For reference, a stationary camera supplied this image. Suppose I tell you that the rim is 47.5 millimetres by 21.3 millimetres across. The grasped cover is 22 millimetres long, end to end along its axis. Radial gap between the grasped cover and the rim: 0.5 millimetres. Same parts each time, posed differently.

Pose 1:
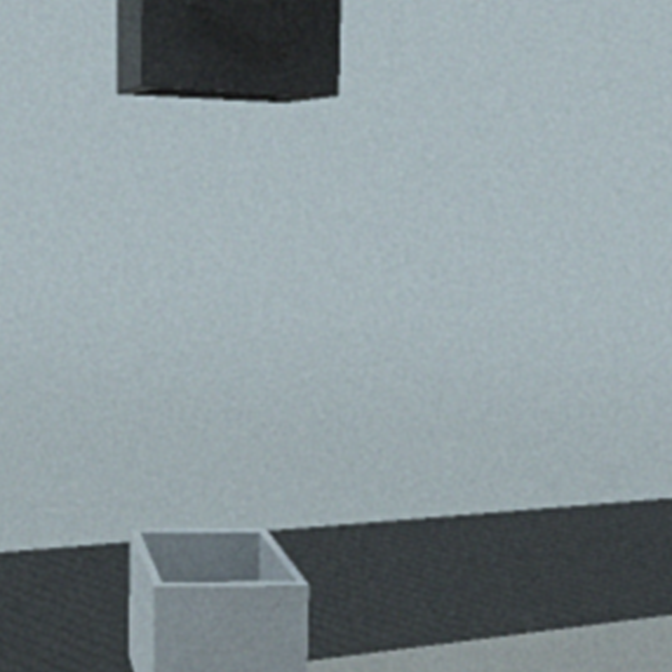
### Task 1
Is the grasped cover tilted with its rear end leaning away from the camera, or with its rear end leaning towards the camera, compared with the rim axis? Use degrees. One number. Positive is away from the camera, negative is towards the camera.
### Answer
0
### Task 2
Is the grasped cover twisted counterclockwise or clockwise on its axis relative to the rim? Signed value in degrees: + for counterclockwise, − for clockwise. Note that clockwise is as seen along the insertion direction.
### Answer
0
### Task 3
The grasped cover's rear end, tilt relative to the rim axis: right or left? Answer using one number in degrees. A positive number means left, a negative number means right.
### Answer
0
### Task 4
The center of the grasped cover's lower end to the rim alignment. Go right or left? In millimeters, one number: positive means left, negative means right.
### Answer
0.0
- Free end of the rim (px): (214,555)
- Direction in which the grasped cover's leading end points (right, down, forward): [-0.04, 0.98, 0.17]

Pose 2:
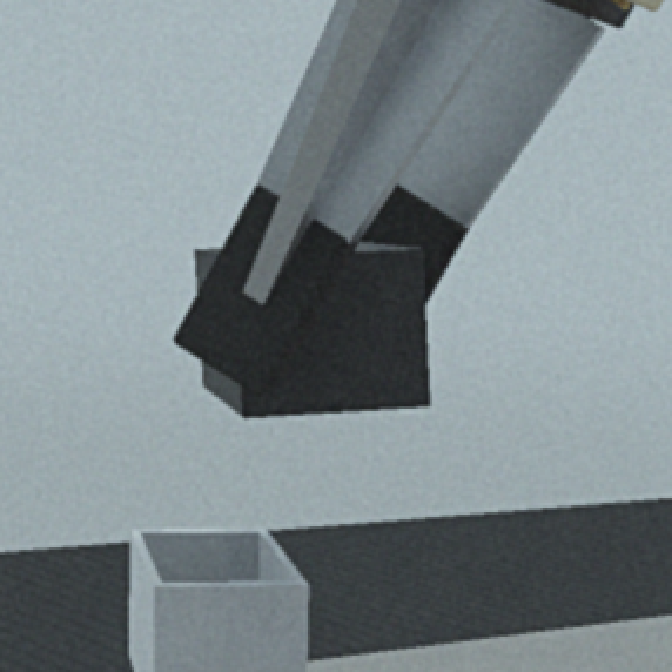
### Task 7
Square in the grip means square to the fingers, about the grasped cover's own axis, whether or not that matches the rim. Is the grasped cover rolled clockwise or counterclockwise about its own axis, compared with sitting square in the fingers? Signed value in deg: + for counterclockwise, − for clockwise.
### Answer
26
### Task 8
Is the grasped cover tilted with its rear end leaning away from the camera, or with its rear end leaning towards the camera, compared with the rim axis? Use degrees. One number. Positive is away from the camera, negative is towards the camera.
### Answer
1
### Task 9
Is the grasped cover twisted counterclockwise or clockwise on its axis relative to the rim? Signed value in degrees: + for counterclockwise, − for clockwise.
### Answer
0
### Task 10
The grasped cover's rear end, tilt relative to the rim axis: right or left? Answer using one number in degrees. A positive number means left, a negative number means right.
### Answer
4
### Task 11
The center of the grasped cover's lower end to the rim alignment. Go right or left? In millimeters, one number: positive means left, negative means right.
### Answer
13.6
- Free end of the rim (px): (214,555)
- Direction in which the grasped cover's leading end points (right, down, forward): [0.03, 0.99, 0.17]
